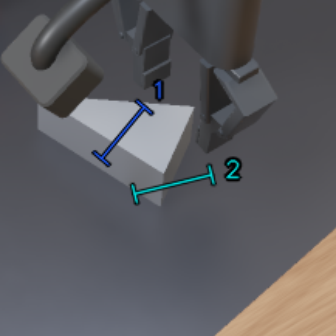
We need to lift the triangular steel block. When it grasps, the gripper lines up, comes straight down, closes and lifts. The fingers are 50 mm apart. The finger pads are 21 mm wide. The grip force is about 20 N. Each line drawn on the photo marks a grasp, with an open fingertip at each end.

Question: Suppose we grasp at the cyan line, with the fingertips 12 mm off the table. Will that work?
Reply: No.
